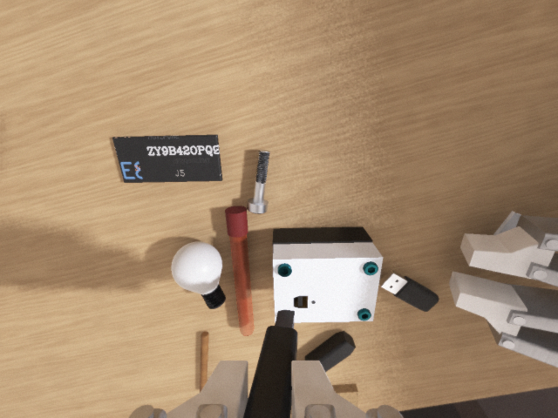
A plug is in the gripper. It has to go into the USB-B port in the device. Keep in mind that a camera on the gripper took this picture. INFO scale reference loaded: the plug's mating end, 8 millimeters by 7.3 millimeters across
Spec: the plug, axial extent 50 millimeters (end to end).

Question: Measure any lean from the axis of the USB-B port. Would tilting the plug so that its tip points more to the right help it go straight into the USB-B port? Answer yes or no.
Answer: no

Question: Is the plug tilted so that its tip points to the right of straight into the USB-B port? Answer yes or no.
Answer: yes

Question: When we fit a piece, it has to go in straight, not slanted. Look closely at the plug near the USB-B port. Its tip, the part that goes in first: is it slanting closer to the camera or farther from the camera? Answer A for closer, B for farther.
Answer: B

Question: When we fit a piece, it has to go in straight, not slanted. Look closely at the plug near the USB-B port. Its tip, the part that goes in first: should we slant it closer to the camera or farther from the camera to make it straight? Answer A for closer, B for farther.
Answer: A

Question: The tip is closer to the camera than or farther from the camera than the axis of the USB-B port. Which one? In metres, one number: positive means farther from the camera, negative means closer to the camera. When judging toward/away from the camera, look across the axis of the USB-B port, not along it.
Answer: -0.007

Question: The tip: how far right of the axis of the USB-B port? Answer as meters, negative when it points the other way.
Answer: -0.007

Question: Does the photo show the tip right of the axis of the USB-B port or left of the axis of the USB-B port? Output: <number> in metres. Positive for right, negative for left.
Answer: -0.007

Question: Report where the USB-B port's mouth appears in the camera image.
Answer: [300, 302]

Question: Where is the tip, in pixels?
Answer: [286, 316]

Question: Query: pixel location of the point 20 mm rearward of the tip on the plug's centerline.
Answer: [278, 356]

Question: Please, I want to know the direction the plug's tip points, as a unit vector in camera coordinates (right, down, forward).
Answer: [0.16, -0.33, 0.93]

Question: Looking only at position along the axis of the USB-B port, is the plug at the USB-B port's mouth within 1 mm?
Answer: no

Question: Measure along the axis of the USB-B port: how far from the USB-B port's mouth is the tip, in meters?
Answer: 0.016 m

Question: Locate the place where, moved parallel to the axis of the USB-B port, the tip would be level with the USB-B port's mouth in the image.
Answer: [285, 292]

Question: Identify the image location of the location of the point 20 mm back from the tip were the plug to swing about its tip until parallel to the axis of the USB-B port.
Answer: [287, 359]

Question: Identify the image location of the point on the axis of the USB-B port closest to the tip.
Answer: [303, 327]
